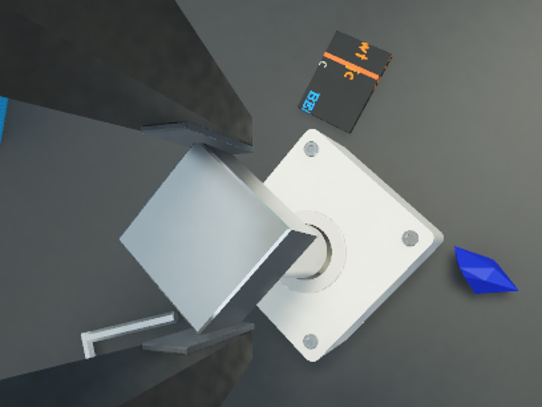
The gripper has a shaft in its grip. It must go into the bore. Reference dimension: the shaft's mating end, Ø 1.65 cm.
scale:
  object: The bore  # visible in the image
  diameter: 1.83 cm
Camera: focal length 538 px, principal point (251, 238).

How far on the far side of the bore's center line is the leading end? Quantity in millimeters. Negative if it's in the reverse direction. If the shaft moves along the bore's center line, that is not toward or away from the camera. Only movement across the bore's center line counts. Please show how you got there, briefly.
Leading end at (302, 251), bore at (304, 251)
Gap along the axis ≈ 7.1 mm
Pushed straight in, it lands at (310, 250)
Its miss has a component of 5.6 px toward the camera
Scale that way ≈ 2.96 px/mm
Offset = 5.6 / 2.96 = 1.9 mm
So: -1.9
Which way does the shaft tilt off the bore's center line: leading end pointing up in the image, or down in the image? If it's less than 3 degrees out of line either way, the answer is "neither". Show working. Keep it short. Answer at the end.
Leading end at (302, 251)
50 mm back along its center line: (231, 240)
If it were straight, that would be at (231, 256)
The difference has a component of 16.0 px up in the image
At about 4.44 px/mm, that's 16.0 / 4.44 = 3.6 mm
Its back end leans asin(3.6 / 50) = 4° that way, so its leading end points down in the image
So: Down
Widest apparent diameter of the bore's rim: 56 px
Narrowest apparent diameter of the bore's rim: 53 px
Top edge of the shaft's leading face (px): (301, 231)
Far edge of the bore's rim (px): (278, 253)
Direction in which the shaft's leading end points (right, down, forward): [0.41, 0.07, 0.91]
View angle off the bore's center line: 19 degrees
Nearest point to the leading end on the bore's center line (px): (297, 252)
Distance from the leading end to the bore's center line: 1.9 mm
